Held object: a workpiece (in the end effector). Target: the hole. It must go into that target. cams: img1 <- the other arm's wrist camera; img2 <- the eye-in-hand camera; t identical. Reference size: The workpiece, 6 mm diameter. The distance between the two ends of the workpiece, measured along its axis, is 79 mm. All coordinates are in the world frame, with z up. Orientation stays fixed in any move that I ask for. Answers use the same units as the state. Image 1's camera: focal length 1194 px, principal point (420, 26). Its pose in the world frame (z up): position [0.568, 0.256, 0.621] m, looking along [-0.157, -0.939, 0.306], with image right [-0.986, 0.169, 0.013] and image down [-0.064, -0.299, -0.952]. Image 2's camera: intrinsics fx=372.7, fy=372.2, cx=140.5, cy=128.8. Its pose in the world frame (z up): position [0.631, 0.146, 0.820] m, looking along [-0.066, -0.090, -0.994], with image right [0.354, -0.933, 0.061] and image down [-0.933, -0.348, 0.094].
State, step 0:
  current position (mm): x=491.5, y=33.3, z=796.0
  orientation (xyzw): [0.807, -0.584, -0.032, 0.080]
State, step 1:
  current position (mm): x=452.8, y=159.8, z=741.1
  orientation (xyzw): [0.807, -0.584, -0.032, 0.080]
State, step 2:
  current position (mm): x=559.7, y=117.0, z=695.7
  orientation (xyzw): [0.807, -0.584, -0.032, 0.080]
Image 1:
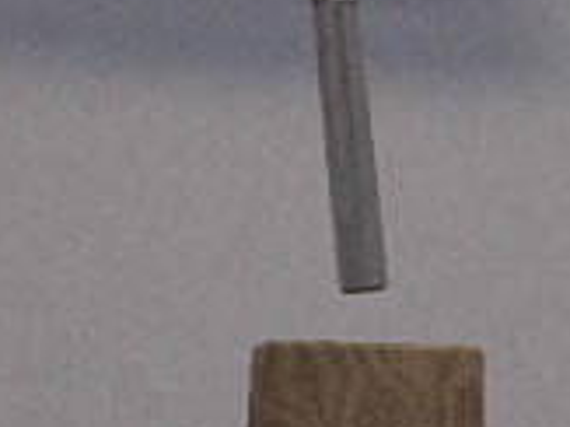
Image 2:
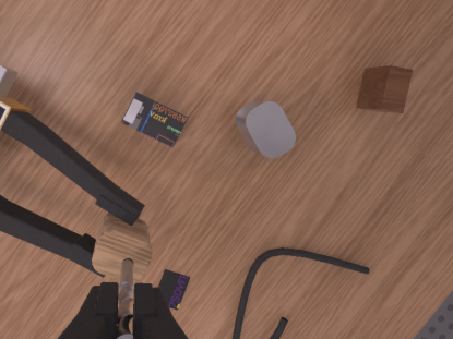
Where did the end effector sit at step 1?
x=452.8, y=159.8, z=741.1

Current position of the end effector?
x=559.7, y=117.0, z=695.7

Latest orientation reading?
[0.807, -0.584, -0.032, 0.080]
